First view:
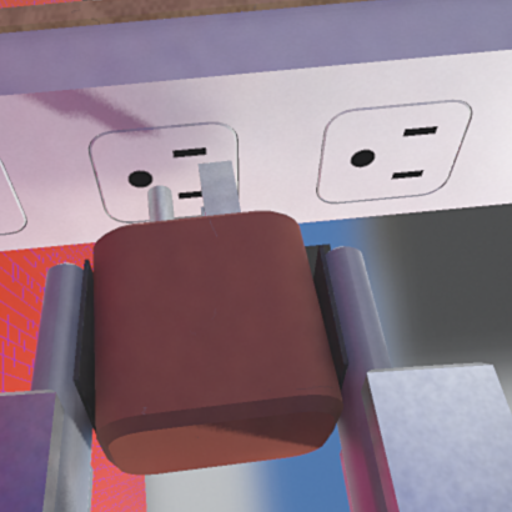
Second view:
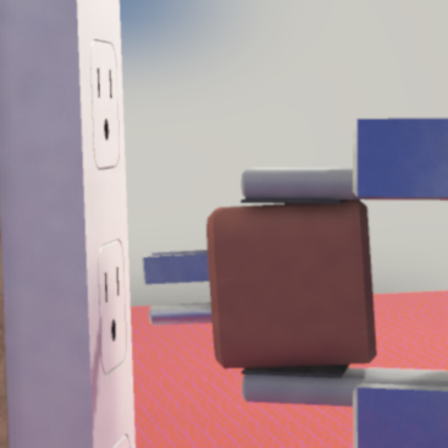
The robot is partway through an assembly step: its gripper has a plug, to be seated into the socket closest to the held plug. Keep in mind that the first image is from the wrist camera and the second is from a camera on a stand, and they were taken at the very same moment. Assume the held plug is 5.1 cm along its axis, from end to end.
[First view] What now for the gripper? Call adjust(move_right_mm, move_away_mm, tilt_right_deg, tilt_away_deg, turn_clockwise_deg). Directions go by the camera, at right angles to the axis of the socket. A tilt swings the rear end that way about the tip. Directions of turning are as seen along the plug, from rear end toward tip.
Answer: adjust(-4.2, 6.8, -2, -3, -1)
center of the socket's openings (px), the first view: (167, 176)
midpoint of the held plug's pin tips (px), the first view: (189, 188)
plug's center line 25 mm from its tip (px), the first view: (203, 297)
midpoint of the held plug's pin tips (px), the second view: (148, 290)
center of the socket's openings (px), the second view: (112, 305)
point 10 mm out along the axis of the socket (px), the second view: (153, 305)
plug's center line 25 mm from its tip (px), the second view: (256, 285)
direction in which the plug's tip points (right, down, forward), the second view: [-0.98, 0.06, 0.19]
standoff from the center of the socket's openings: 10 mm
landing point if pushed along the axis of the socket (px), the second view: (106, 290)
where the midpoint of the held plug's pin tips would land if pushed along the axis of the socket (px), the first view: (186, 152)

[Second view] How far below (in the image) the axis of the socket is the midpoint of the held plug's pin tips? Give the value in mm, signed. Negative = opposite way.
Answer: -4

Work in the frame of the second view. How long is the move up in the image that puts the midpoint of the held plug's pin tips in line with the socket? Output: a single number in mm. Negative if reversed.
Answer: -4
